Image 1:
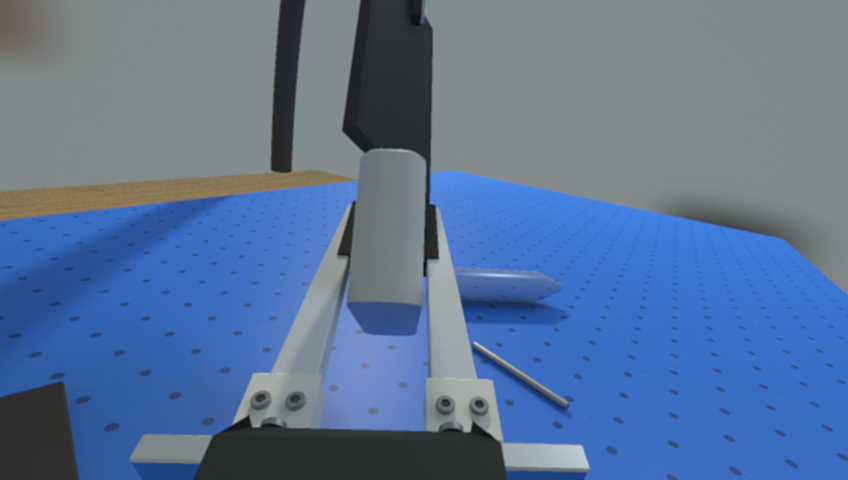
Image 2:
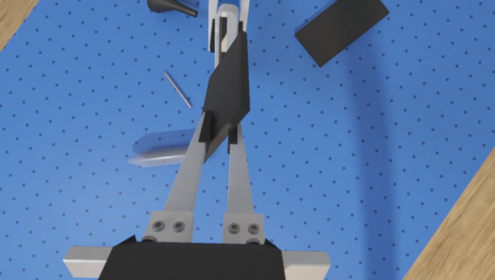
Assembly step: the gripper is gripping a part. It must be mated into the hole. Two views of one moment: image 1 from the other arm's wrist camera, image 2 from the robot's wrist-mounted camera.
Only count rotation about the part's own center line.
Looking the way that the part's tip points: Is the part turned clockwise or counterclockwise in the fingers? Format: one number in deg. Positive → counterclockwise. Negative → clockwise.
-30
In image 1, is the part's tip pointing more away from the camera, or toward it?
toward
